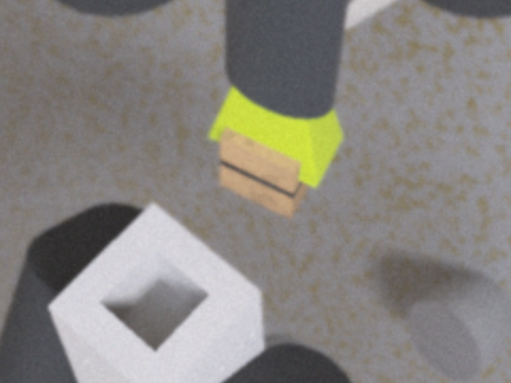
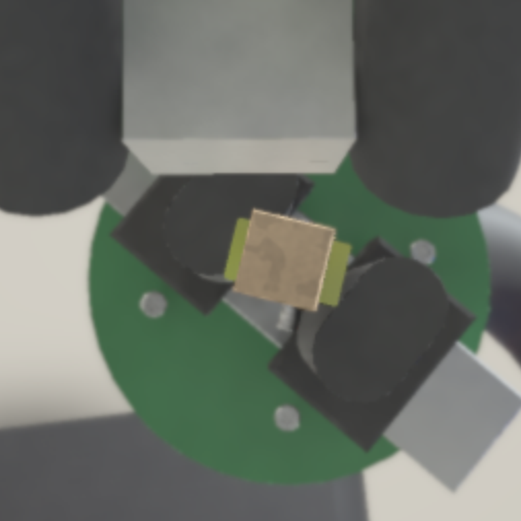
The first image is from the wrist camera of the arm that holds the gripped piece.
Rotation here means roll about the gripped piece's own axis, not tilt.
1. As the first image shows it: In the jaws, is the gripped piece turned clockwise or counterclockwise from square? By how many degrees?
clockwise, 26.0°

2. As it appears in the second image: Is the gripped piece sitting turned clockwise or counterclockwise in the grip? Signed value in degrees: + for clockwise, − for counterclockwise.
-26.0
